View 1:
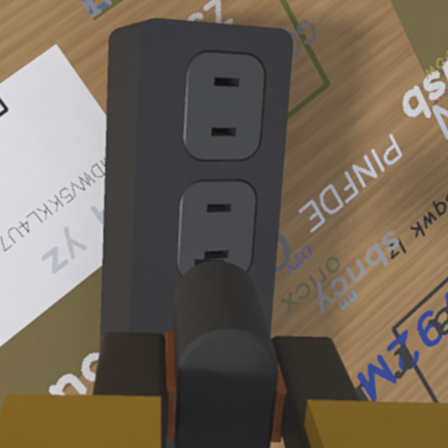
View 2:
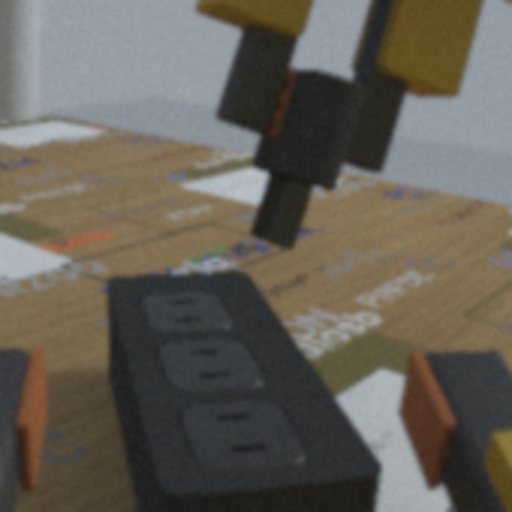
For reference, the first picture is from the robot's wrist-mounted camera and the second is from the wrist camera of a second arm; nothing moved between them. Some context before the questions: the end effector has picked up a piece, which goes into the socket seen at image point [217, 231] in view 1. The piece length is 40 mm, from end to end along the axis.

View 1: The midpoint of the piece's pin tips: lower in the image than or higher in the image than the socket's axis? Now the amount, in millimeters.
4.8 mm lower

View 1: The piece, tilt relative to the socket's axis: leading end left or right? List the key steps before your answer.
Leading end at (207, 287)
30 mm back along its center line: (219, 373)
If it were straight, that would be at (278, 344)
The difference has a component of 53.0 px left
At about 5.31 px/mm, that's 53.0 / 5.31 = 10.0 mm
Its tail end leans asin(10.0 / 30) = 19° that way, so its leading end points right
Answer: right

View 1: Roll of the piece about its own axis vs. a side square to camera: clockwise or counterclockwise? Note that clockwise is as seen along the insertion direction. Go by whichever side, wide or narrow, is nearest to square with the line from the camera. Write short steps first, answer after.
Across its leading end, its midline runs from (192, 287) to (221, 288)
Square to the camera, that would run from (192, 289) to (221, 285)
So it's rolled about 10° clockwise
Answer: clockwise

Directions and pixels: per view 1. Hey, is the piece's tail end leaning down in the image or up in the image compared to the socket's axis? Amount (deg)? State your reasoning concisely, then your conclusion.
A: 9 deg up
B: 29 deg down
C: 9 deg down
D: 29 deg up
Leading end at (207, 287)
30 mm back along its center line: (219, 373)
If it were straight, that would be at (278, 344)
The difference has a component of 25.3 px down in the image
At about 5.45 px/mm, that's 25.3 / 5.45 = 4.6 mm
Its tail end leans asin(4.6 / 30) = 9° that way, so its leading end points up in the image
Answer: C

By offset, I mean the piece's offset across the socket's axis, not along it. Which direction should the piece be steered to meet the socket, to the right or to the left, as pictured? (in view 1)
It should be steered to the right.

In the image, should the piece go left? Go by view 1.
No

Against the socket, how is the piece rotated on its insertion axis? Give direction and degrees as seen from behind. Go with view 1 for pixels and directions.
Anticlockwise 3°

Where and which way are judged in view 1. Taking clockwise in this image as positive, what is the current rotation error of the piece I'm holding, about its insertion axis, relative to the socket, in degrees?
-3°
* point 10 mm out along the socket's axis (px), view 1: (234, 241)
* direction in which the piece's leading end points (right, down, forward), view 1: [0.00, -0.33, 0.94]
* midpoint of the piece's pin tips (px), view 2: (270, 243)
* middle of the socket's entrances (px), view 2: (209, 363)
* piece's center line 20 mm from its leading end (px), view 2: (297, 160)
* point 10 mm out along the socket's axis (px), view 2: (210, 323)
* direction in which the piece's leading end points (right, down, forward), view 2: [-0.31, 0.95, -0.02]
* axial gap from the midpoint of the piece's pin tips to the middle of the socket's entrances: 26.9 mm
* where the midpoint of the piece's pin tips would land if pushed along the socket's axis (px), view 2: (264, 349)
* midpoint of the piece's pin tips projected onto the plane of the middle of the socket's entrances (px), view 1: (164, 254)

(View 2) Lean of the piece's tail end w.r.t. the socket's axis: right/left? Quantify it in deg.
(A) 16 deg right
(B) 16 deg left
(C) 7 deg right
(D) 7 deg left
A
